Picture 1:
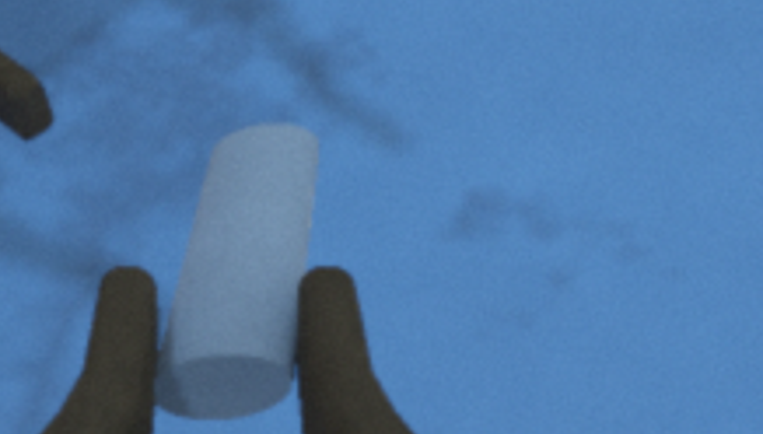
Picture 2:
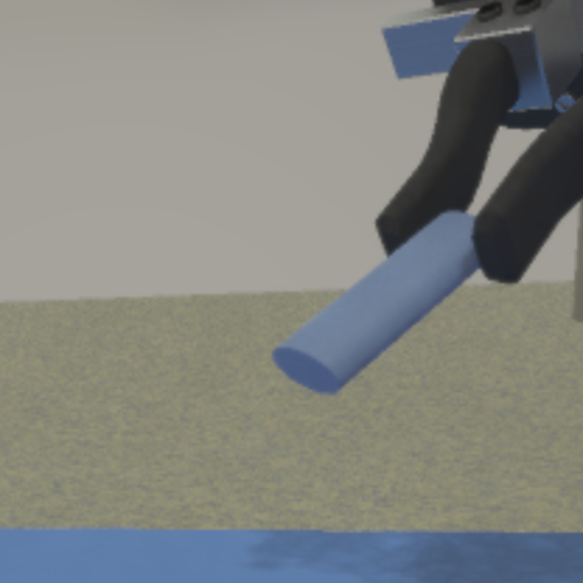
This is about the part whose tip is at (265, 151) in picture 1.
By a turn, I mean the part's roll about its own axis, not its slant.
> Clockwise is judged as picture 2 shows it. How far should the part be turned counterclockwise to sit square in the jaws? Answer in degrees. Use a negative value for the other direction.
14
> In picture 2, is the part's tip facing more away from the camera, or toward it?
toward
